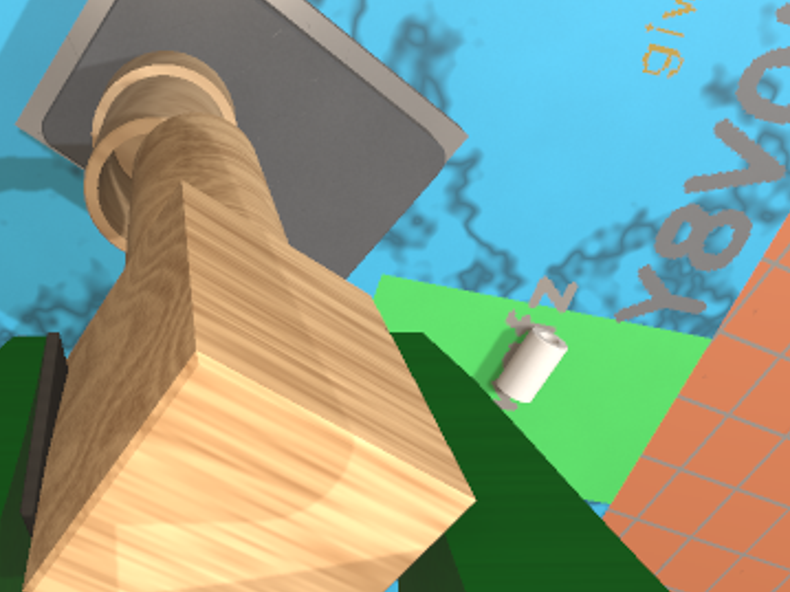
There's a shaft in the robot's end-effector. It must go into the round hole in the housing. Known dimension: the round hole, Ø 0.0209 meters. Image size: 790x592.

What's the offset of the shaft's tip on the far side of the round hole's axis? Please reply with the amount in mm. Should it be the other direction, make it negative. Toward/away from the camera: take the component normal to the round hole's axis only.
-6.1
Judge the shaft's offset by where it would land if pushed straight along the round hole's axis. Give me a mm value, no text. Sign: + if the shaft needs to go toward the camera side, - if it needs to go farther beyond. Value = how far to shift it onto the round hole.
-6.1
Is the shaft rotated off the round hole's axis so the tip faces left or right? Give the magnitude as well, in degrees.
Left, 3 degrees
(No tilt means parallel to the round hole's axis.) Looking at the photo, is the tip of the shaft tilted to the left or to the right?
To the left.
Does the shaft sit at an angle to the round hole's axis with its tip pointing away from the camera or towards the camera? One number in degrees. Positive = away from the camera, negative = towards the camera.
1
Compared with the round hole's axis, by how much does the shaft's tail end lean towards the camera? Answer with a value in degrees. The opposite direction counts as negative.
1
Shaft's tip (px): [196, 177]
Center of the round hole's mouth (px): [158, 193]
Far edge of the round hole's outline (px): [155, 249]
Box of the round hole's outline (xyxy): [97, 132, 219, 249]
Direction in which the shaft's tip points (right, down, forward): [-0.07, -0.51, 0.86]
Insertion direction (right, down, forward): [-0.02, -0.53, 0.85]
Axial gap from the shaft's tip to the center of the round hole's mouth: 8.0 mm
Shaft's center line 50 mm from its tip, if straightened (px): [194, 330]
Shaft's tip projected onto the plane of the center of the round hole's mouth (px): [196, 161]
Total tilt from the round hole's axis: 3 degrees
